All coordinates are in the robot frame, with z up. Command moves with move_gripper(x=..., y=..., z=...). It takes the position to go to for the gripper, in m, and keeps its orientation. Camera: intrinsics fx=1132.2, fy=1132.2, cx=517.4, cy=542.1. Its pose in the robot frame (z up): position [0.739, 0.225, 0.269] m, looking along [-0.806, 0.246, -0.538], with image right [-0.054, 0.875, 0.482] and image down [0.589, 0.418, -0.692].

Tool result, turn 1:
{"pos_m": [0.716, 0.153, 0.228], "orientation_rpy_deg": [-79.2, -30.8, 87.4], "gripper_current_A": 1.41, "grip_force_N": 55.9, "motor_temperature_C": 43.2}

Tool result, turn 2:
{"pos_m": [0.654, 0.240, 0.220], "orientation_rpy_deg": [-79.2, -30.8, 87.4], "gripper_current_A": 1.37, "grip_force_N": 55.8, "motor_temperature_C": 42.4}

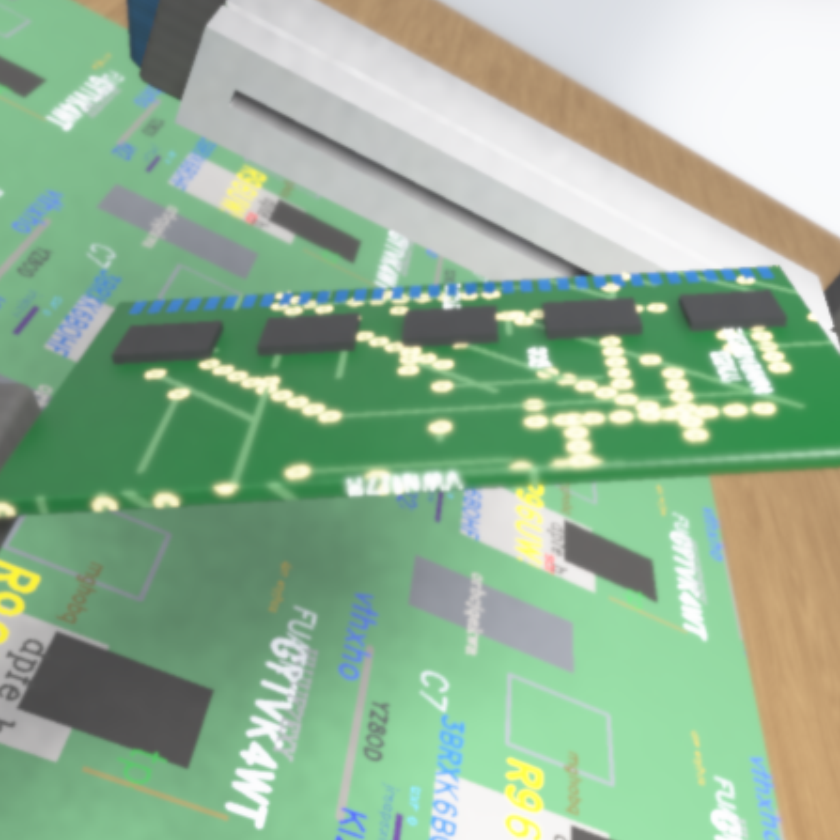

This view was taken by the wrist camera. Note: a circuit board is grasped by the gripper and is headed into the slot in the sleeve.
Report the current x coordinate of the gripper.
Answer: 0.654 m

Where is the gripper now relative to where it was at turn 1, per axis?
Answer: [-0.062, 0.087, -0.008]

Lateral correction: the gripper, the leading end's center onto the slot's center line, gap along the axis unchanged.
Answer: move_gripper(x=0.654, y=0.247, z=0.224)
